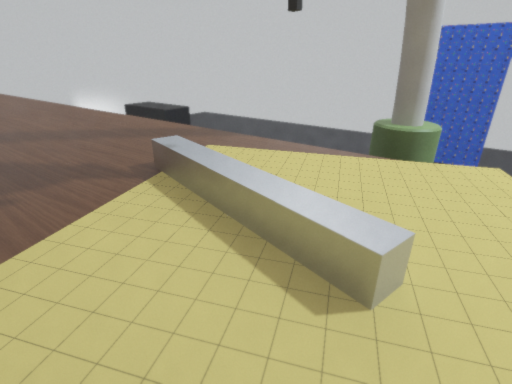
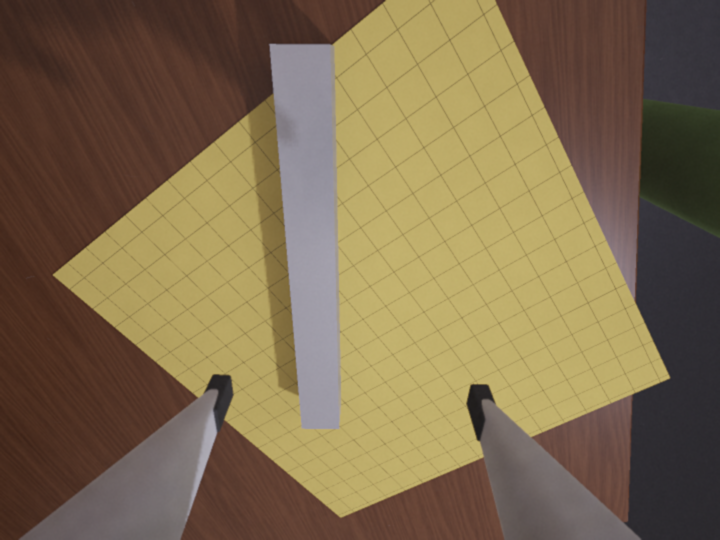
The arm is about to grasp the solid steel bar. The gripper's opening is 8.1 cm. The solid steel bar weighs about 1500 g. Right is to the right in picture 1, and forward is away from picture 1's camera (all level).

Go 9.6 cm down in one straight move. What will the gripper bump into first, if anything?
Nothing
